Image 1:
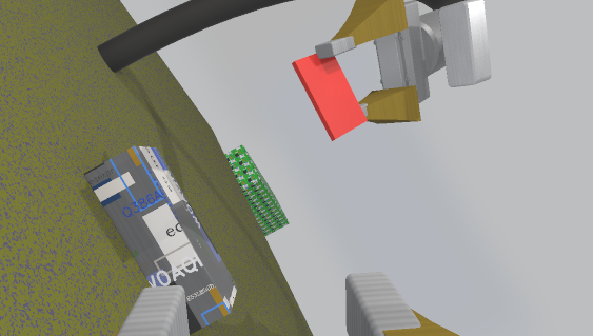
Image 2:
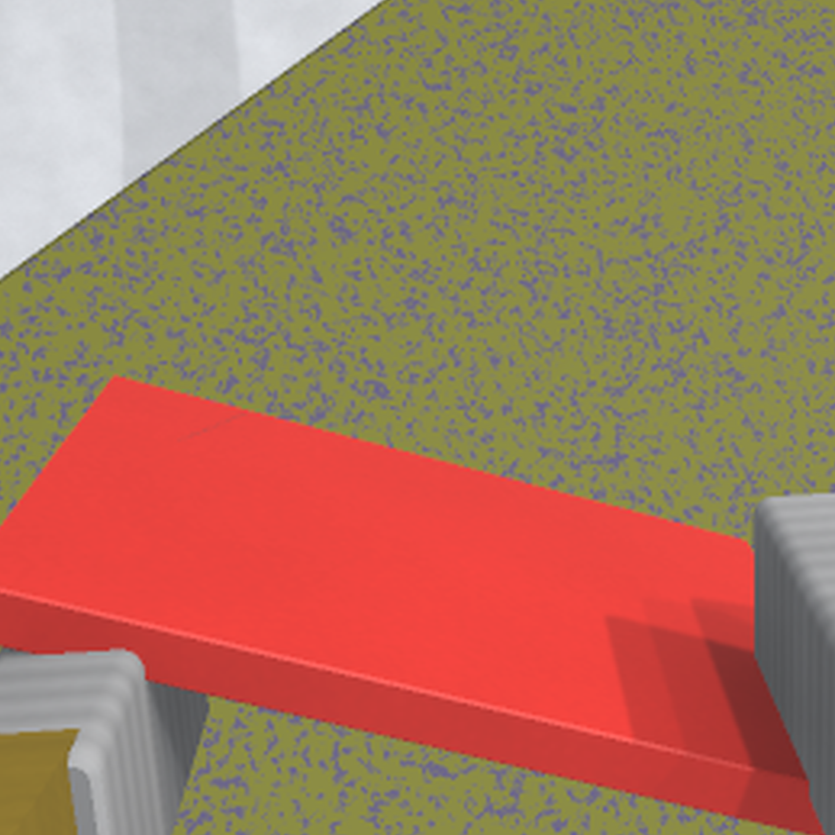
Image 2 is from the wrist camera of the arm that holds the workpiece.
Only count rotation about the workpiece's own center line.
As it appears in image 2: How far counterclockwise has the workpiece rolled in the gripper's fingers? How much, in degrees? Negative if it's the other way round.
-19
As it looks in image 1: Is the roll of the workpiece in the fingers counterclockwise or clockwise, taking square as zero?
counterclockwise
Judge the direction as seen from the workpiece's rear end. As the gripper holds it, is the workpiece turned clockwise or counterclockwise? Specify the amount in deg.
19° clockwise
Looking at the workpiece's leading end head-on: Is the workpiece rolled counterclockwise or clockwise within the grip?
counterclockwise
